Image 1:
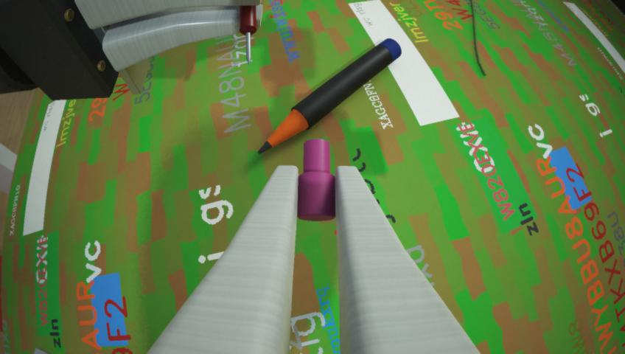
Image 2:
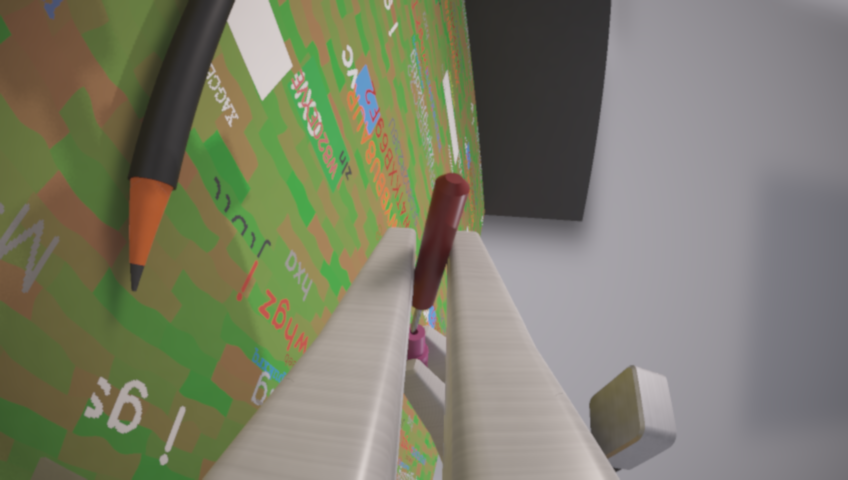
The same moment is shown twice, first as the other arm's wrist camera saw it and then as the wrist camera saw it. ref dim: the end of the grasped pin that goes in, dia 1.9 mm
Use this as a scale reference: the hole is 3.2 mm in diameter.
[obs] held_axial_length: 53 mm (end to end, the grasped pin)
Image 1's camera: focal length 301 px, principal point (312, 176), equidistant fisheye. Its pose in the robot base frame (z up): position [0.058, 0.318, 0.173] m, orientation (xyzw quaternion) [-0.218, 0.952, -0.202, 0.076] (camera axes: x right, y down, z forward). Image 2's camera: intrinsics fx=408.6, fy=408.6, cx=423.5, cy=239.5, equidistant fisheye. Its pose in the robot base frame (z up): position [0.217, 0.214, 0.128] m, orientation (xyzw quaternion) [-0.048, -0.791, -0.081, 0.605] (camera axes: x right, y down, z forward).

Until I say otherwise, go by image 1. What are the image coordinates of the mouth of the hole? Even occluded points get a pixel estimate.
(316, 144)
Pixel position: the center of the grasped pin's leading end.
(248, 65)
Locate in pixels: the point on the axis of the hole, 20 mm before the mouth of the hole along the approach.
(317, 92)
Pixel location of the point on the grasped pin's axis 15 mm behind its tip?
(248, 32)
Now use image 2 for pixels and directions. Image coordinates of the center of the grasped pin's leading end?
(412, 332)
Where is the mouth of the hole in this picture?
(414, 331)
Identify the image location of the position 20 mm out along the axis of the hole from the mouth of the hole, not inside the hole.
(414, 293)
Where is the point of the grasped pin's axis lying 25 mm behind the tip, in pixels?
(427, 276)
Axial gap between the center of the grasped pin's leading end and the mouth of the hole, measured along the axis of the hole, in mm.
29.4 mm
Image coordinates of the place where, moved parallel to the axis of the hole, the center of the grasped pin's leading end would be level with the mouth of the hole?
(411, 388)
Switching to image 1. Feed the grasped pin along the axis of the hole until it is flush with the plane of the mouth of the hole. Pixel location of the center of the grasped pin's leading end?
(239, 138)
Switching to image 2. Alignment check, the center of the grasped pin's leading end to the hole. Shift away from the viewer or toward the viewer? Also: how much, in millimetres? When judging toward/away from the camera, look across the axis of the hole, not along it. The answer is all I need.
24.9 mm away
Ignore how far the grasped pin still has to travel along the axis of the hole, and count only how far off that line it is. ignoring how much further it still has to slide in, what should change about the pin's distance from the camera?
make it farther
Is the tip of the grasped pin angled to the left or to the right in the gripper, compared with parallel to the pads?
left
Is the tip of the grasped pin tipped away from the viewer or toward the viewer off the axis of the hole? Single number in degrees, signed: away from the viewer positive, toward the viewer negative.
+8.7
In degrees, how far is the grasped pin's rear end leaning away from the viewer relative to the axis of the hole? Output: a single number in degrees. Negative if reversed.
-8.7
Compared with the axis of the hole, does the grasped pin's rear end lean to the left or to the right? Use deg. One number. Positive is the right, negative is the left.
+7.8
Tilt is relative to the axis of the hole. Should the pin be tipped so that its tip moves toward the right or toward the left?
Its tip should move toward the right.
